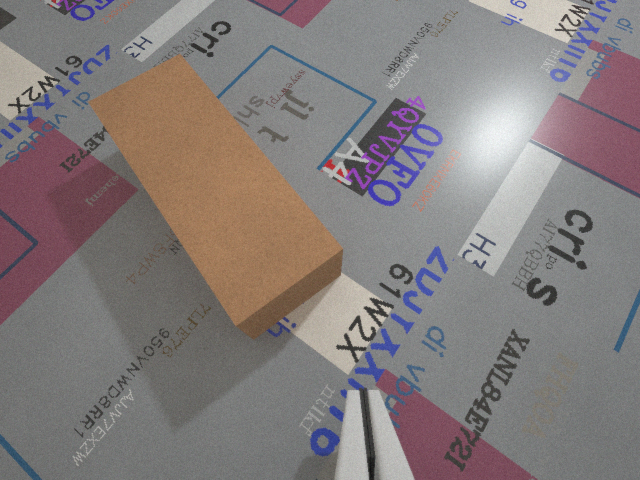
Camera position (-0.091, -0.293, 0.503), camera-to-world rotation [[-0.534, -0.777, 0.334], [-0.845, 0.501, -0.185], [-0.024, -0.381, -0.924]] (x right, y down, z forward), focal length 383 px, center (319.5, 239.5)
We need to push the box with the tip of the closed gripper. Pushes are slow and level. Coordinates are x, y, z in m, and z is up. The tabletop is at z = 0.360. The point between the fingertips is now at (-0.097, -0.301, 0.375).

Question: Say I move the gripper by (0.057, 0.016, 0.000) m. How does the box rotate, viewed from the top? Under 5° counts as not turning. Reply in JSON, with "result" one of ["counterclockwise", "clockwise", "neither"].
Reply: {"result": "clockwise"}
